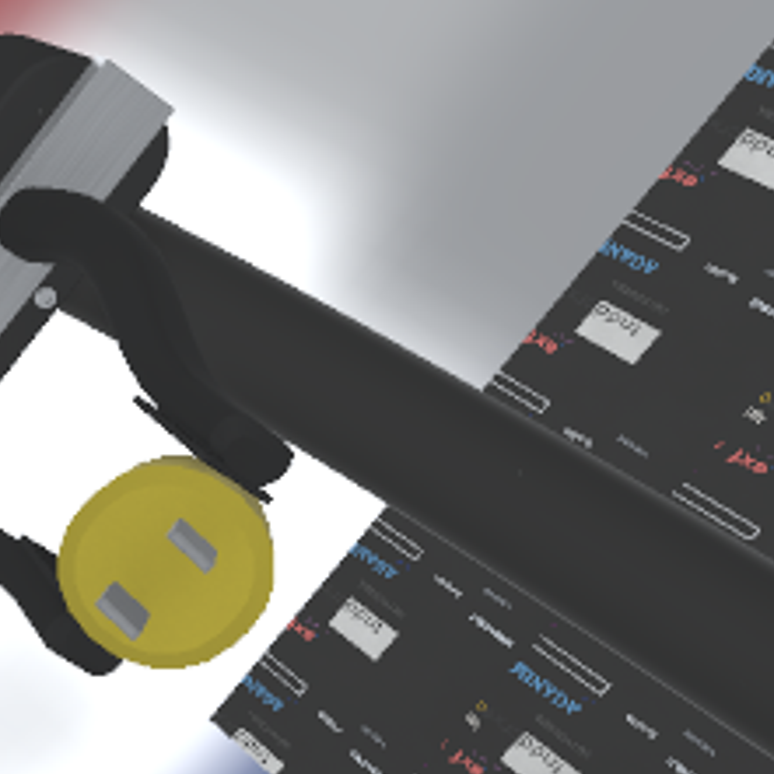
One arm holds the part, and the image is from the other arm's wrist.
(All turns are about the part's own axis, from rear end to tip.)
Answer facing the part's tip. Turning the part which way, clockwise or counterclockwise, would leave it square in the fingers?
Counterclockwise
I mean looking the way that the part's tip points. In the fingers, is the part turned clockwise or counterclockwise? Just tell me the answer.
Counterclockwise
